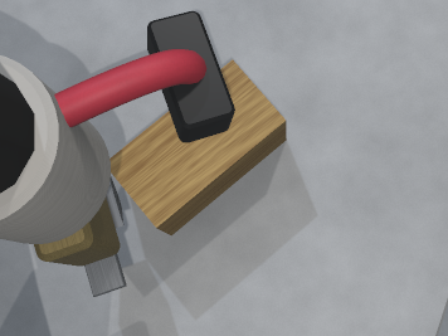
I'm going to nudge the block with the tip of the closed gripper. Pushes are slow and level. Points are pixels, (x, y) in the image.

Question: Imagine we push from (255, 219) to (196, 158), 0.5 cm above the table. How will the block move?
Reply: It slides, and turns clockwise by about 20° (seen from above).
